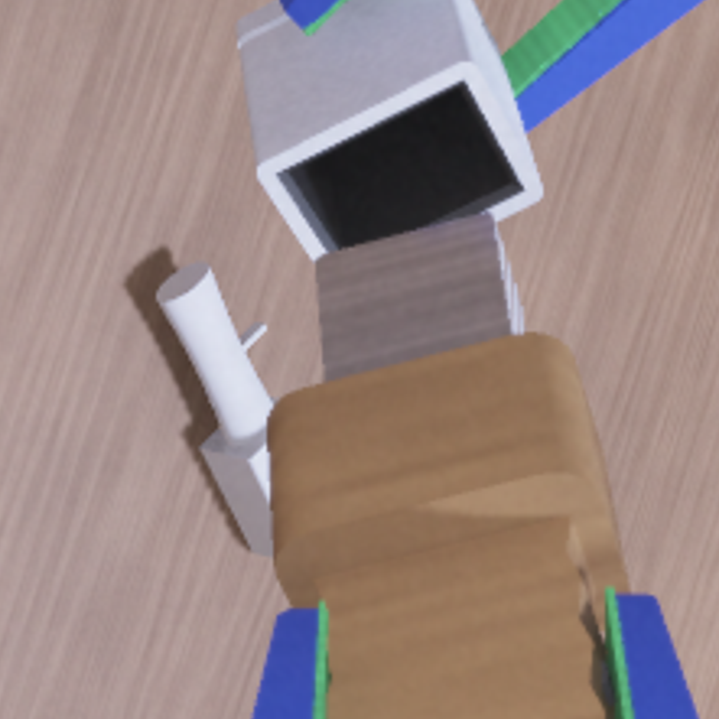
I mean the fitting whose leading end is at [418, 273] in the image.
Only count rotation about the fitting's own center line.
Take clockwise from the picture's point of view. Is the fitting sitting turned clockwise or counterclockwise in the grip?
Counterclockwise
